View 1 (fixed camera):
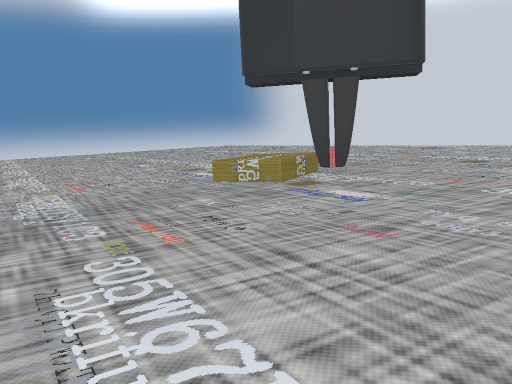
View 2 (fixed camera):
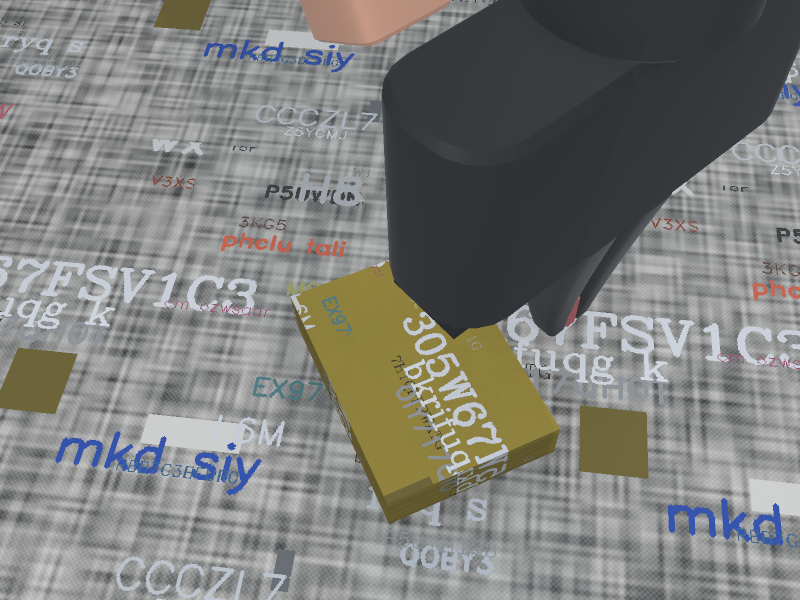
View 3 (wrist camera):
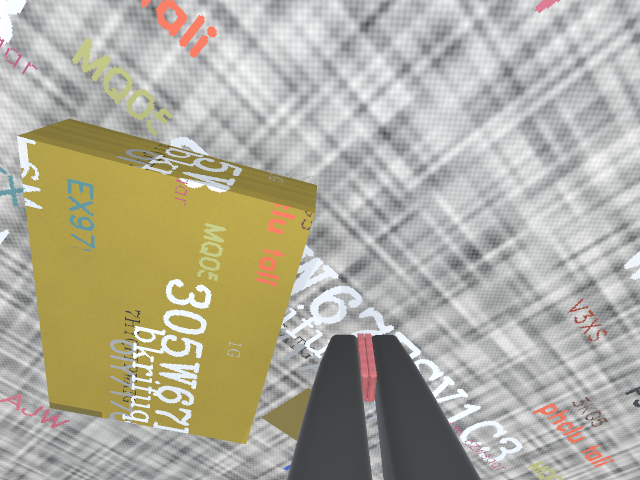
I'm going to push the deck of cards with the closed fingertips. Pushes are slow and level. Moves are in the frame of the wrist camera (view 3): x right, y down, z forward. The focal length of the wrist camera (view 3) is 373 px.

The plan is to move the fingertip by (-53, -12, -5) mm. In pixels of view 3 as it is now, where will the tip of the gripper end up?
(172, 306)

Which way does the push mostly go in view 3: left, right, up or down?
left

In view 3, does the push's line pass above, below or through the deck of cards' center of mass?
Through it

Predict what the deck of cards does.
It slides along with almost no turn.
